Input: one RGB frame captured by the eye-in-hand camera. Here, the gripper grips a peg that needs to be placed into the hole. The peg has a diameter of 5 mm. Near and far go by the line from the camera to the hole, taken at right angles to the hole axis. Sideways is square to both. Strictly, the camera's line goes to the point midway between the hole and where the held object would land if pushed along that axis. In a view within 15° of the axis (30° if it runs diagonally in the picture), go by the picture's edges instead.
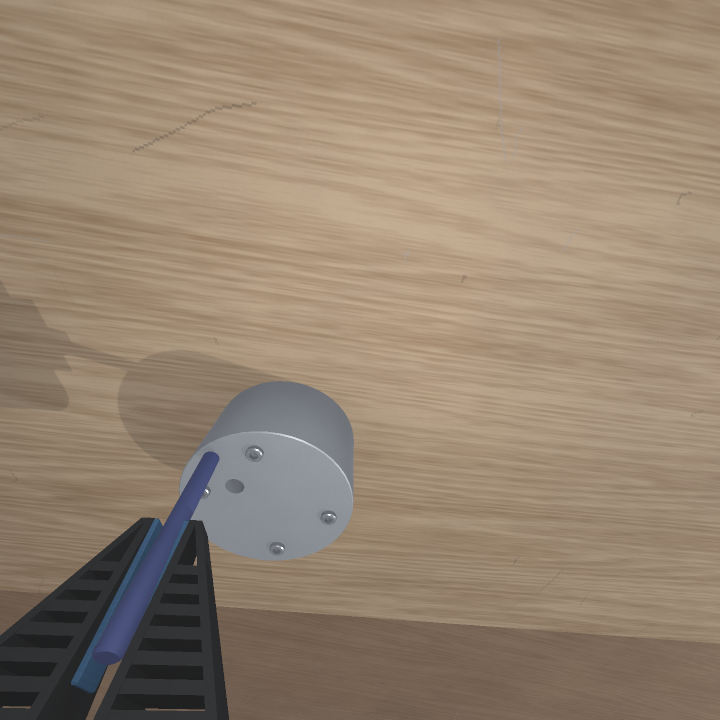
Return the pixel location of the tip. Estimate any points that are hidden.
(211, 456)

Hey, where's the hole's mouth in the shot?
(234, 486)

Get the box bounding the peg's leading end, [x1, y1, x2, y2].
[205, 451, 218, 462]

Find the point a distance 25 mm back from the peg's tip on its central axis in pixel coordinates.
(175, 526)

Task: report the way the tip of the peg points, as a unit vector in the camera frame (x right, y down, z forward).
[-0.07, -0.39, 0.92]

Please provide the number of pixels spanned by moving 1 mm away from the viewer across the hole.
2.3

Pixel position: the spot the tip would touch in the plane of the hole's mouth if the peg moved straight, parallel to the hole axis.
(213, 453)

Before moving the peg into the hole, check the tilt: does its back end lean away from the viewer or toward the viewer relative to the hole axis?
Toward

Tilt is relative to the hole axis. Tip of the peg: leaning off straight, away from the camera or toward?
Away

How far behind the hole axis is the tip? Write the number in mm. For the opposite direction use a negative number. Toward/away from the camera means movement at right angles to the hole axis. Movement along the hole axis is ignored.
-9

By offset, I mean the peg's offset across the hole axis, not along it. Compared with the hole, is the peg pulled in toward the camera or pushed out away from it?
Pulled in

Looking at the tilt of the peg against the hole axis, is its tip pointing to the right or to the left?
Left

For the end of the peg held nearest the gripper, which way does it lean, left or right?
right

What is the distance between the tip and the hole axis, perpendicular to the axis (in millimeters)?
14
